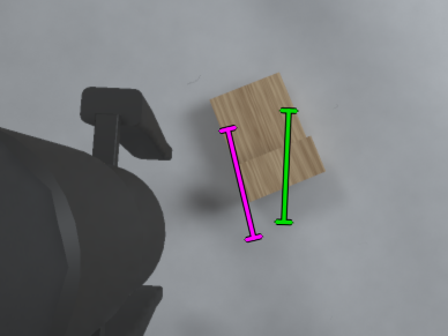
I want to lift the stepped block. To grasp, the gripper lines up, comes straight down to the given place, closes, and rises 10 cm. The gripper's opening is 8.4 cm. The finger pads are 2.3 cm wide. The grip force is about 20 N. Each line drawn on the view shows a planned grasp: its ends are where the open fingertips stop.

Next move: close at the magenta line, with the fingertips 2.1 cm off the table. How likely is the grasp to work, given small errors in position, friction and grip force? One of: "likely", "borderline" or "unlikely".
likely
